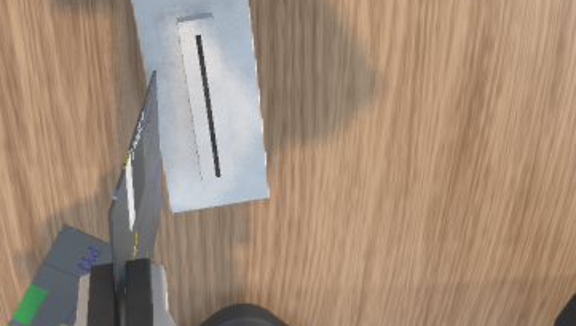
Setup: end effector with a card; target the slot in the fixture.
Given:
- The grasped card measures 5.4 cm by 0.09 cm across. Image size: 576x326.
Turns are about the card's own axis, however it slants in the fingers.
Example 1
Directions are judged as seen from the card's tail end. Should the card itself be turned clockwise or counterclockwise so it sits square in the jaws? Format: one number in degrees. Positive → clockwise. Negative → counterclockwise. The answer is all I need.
-7
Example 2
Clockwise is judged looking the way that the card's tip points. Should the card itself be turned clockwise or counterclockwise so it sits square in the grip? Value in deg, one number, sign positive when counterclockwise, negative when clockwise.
+7
